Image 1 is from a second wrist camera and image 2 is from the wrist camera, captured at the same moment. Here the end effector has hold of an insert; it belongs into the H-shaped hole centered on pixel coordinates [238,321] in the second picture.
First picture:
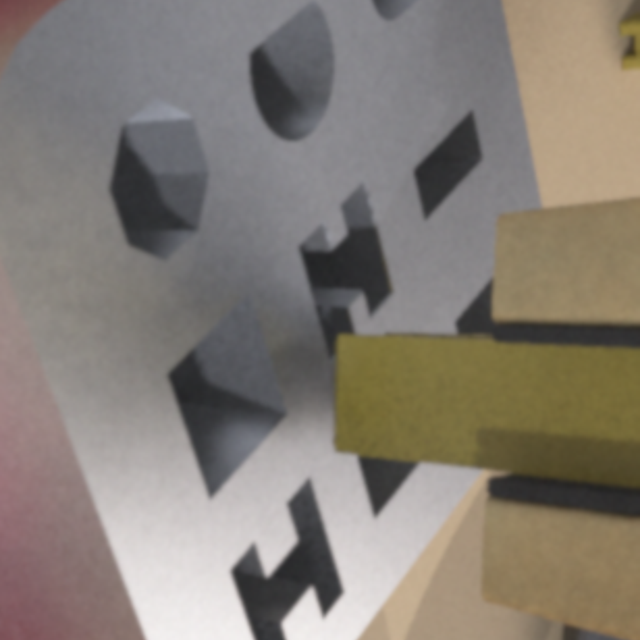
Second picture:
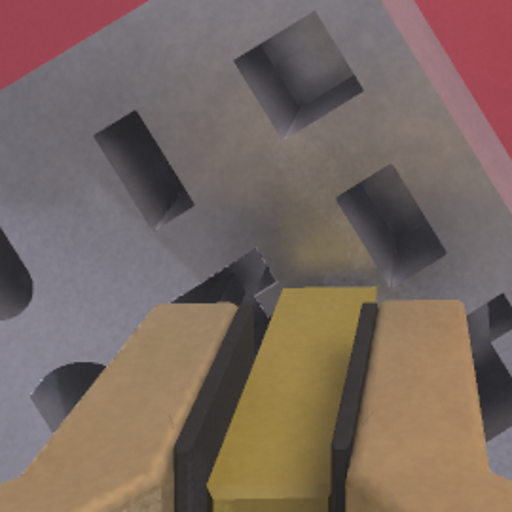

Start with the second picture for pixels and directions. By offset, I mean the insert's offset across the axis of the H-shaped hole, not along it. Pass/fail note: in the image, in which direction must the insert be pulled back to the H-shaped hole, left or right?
Left
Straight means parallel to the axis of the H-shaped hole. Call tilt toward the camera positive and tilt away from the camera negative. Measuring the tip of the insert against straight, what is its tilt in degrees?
+2°
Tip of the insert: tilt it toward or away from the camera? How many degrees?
Away, 2°
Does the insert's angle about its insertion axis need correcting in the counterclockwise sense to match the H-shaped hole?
Yes.
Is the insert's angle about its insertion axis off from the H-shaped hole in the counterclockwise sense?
No.
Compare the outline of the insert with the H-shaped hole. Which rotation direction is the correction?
Counterclockwise
